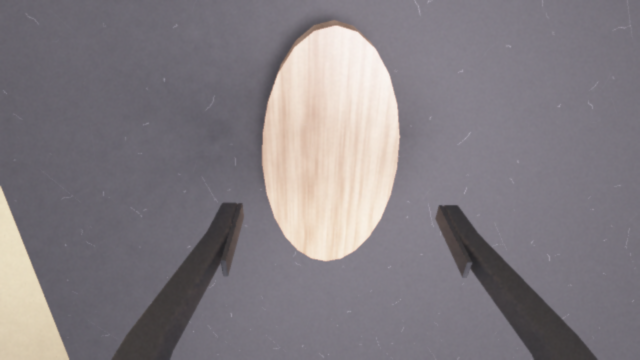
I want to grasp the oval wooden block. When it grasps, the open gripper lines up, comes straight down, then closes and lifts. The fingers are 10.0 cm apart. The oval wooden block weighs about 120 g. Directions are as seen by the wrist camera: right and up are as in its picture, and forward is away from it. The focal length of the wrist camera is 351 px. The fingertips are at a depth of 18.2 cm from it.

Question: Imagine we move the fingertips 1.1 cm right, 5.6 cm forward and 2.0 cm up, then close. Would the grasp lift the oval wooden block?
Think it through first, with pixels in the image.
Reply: Open fingertips: (278, 173) and (426, 175)
Their height above the table: 0.8 cm
Way in: a finger hits the oval wooden block at (275, 176).
Answer: No.
